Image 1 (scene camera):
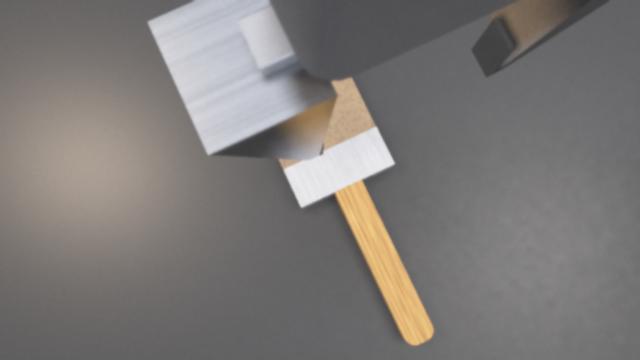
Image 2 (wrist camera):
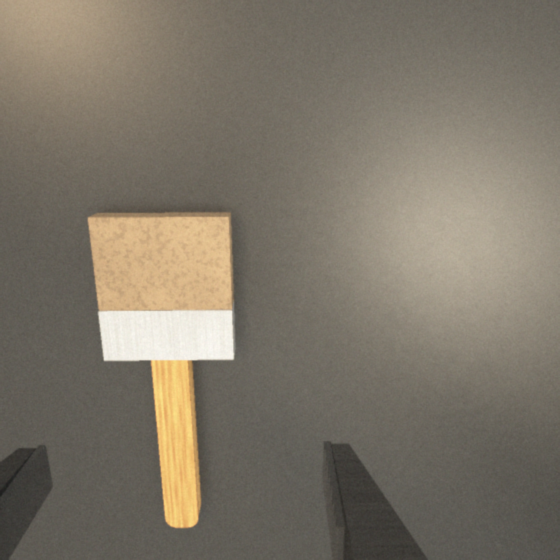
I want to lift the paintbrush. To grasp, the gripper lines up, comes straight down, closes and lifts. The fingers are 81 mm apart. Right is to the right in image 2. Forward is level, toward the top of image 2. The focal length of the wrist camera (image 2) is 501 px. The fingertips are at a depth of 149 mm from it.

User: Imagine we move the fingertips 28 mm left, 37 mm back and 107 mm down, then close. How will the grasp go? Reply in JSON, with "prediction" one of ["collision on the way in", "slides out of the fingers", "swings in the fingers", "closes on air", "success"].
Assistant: {"prediction": "success"}

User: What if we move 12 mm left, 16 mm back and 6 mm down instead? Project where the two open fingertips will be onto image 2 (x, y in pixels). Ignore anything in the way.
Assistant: (26, 496) and (281, 492)

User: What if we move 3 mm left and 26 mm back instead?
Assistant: (52, 534) and (311, 530)

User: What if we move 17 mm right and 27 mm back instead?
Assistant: (118, 538) and (375, 534)

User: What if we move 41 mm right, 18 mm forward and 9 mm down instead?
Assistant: (189, 394) and (455, 390)

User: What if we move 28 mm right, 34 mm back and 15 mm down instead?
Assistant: (163, 521) and (397, 517)

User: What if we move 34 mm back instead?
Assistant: (65, 556) and (319, 552)

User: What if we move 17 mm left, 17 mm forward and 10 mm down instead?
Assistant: (2, 397) and (266, 393)
